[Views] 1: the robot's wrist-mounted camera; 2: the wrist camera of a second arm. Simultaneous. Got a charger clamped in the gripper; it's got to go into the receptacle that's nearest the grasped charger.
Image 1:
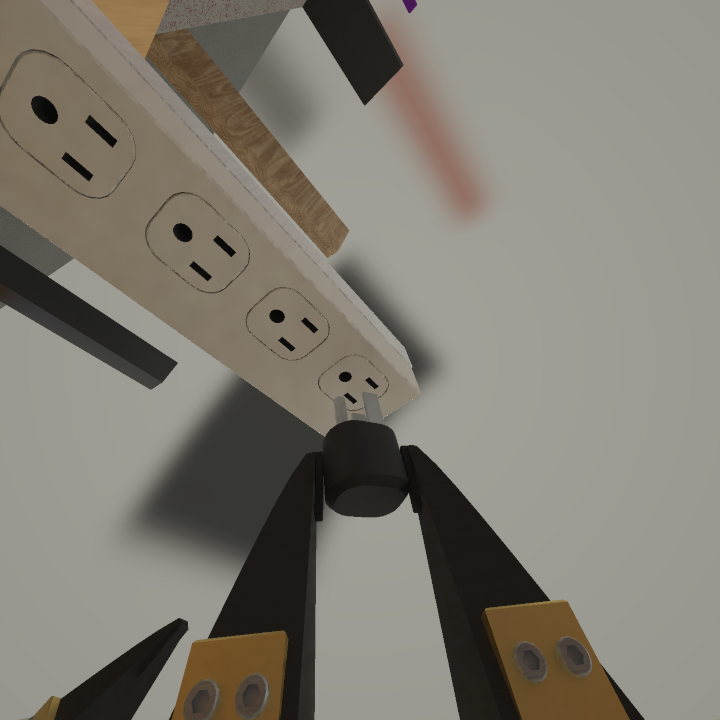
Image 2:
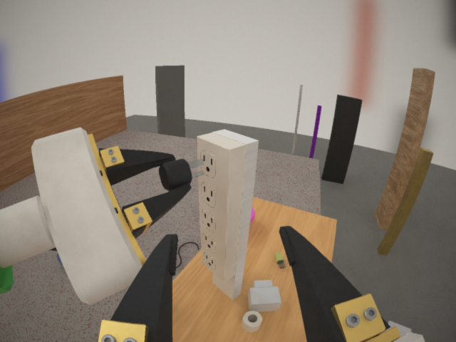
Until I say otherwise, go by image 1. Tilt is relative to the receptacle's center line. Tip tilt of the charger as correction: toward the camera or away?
As correction, the tip should be tilted 3° away from the camera.
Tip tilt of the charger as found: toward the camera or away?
As found, the tip is tilted 3° toward the camera.
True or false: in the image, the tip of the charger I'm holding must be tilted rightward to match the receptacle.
True
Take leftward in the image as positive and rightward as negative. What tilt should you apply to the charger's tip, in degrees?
-2°
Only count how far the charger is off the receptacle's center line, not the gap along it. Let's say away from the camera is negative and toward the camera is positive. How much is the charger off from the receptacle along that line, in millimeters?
-1 mm
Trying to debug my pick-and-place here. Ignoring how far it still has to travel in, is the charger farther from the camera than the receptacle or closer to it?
Farther
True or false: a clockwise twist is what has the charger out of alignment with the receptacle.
False
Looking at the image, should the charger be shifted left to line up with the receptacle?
No
